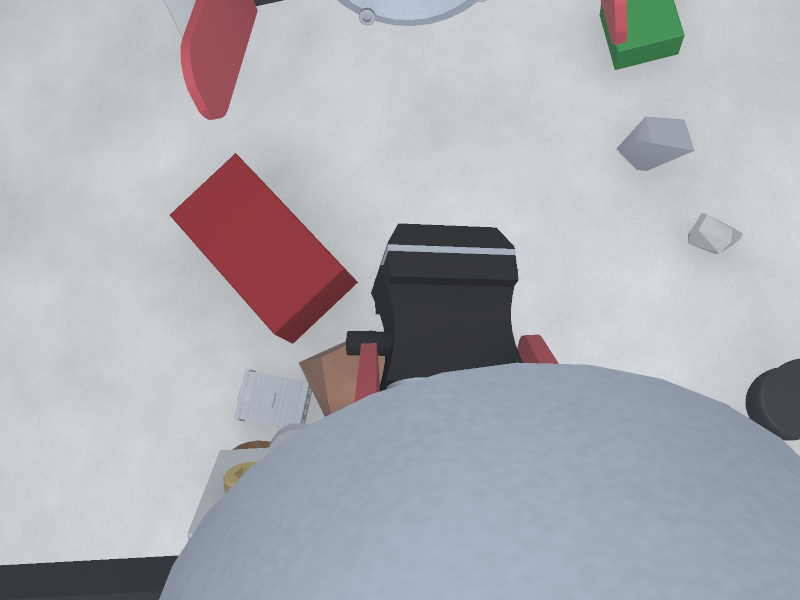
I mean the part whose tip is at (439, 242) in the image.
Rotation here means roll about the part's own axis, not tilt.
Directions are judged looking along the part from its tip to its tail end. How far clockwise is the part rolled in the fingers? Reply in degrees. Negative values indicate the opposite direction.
-11
